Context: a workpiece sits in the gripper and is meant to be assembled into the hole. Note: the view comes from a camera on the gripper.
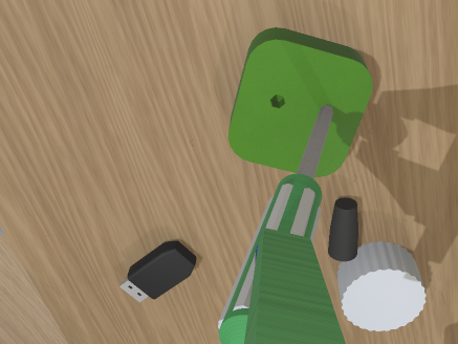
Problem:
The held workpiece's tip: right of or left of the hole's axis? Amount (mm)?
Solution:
Right, 18.8 mm

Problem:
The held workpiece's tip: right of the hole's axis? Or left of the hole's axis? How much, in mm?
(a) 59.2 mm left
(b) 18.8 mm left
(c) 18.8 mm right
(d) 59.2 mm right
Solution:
c

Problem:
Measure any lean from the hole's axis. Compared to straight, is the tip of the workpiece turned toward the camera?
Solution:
No

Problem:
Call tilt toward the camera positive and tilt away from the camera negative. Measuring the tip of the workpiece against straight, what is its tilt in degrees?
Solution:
-3°

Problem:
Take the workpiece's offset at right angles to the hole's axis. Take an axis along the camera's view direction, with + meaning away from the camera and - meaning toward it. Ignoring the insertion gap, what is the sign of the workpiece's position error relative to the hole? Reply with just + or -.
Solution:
+

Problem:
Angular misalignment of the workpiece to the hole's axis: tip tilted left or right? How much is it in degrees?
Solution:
Right, 12°

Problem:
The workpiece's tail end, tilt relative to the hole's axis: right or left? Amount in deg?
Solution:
Left, 12°
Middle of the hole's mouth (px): (277, 101)
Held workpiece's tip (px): (326, 110)
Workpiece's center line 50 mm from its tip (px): (307, 169)
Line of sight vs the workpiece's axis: 23°
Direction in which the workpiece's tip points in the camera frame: [0.20, -0.49, 0.85]
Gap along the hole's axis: 0.7 mm
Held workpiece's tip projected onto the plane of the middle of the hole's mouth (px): (326, 109)
